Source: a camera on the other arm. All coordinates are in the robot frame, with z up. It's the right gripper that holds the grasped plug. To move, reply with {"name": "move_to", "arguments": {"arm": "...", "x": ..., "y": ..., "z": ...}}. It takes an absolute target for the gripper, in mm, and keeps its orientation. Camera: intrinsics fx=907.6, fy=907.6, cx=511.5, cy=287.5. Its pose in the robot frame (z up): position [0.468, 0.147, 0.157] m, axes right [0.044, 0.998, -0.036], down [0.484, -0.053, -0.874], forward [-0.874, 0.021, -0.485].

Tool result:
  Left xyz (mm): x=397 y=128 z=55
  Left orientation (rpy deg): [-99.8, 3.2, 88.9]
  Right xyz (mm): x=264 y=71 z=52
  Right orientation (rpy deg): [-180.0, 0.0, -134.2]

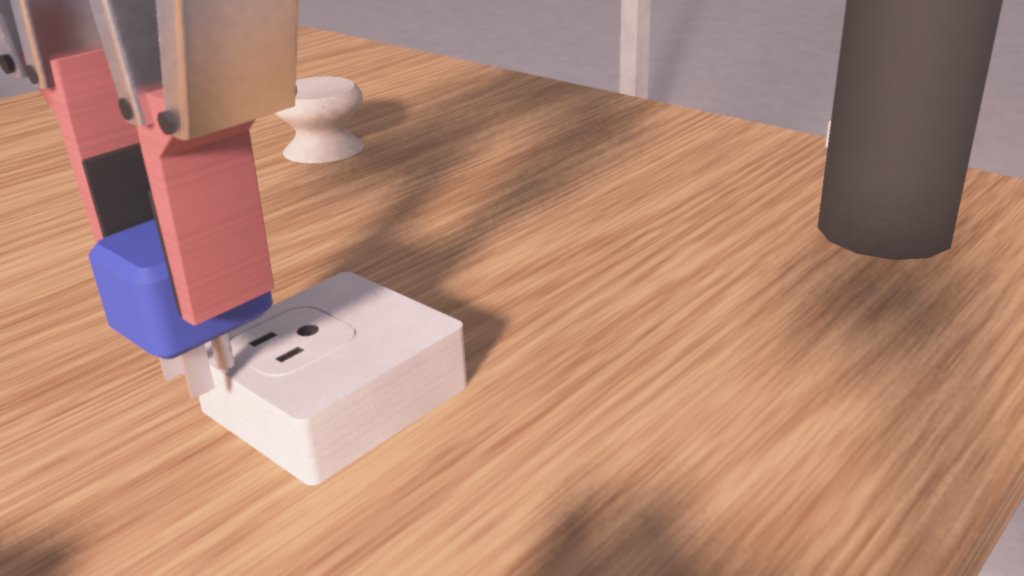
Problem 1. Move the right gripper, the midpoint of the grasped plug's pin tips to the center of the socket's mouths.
{"name": "move_to", "arguments": {"arm": "right", "x": 245, "y": 90, "z": 51}}
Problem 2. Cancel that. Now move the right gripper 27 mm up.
{"name": "move_to", "arguments": {"arm": "right", "x": 264, "y": 71, "z": 79}}
